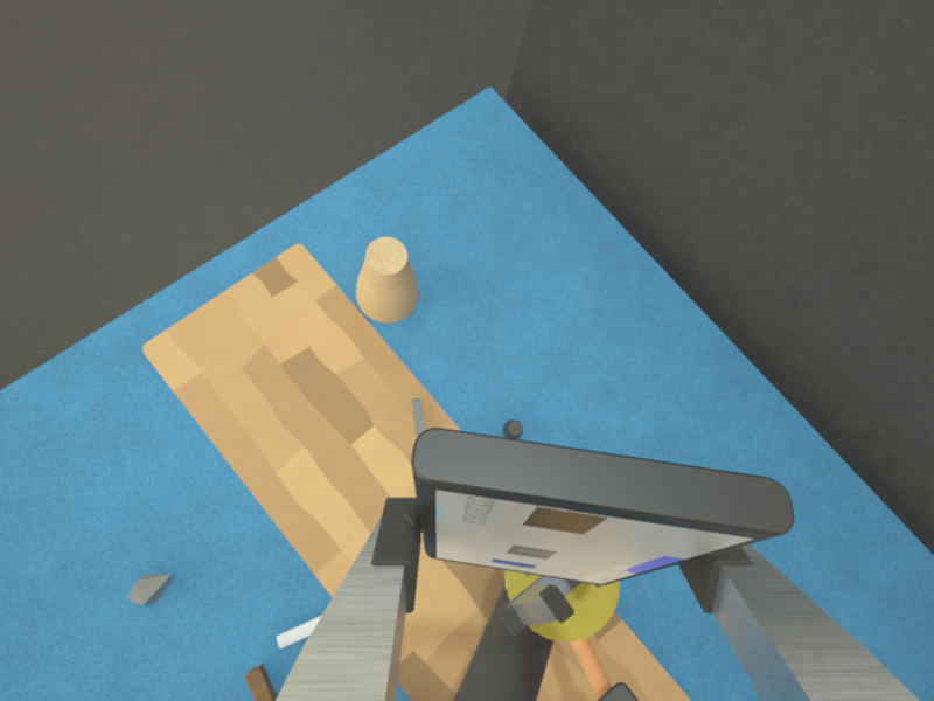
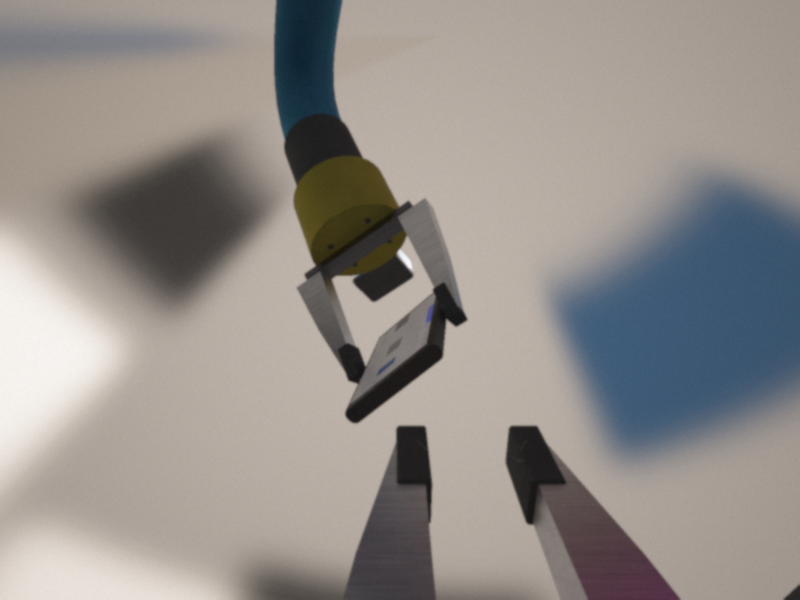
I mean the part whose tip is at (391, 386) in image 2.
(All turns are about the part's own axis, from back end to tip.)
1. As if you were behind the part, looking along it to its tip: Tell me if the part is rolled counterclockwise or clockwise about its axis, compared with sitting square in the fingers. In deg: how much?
8° clockwise
